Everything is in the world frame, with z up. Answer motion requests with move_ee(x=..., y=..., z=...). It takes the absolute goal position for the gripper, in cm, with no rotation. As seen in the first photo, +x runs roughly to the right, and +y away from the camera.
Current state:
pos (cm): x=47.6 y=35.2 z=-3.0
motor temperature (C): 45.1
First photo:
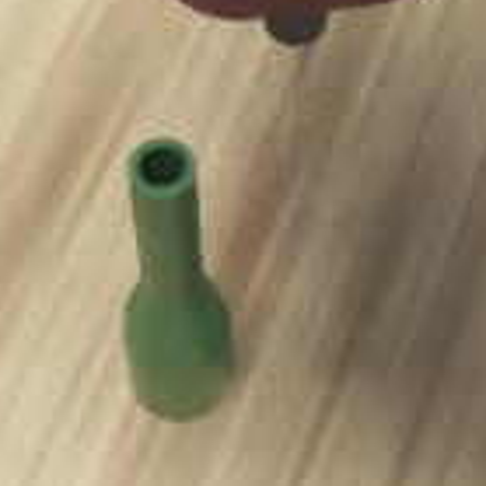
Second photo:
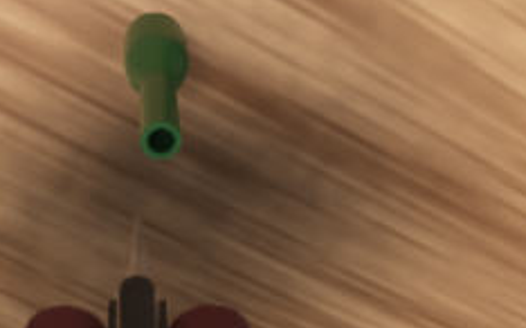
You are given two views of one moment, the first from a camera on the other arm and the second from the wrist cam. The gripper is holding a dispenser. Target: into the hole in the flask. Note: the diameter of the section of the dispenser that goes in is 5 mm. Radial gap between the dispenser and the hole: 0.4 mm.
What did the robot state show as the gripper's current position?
x=47.6 y=35.2 z=-3.0
